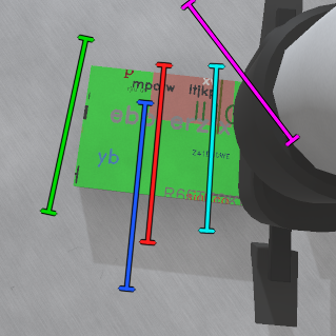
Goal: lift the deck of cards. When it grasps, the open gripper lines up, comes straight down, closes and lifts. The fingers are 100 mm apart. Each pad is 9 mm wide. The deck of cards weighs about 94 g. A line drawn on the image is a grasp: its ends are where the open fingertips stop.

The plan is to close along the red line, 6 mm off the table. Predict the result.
It's held firmly, and lifts cleanly.
